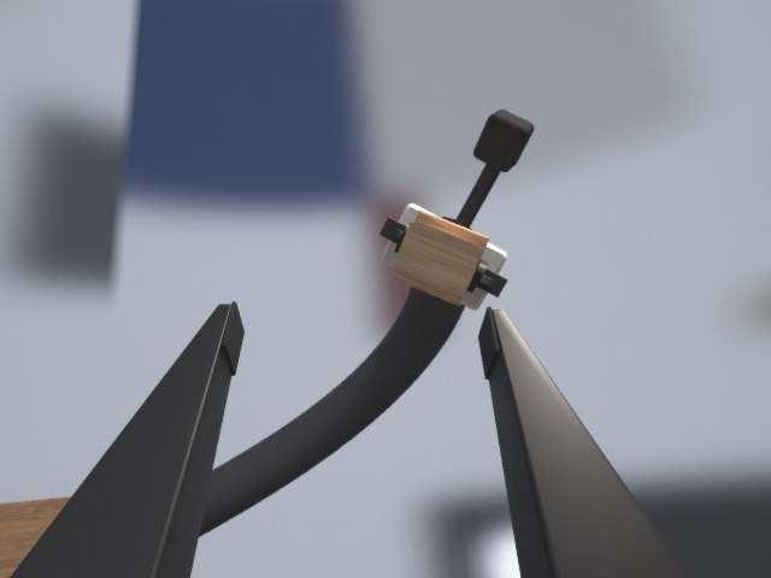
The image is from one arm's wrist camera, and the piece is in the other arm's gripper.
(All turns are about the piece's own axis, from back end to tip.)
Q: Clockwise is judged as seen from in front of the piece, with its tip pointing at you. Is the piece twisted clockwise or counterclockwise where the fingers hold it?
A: Counterclockwise

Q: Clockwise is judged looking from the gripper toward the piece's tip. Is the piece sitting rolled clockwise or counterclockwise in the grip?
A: Clockwise

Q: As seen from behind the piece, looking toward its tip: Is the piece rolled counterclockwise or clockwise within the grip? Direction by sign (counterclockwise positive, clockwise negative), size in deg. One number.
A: -6

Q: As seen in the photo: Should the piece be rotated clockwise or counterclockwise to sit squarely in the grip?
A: Clockwise
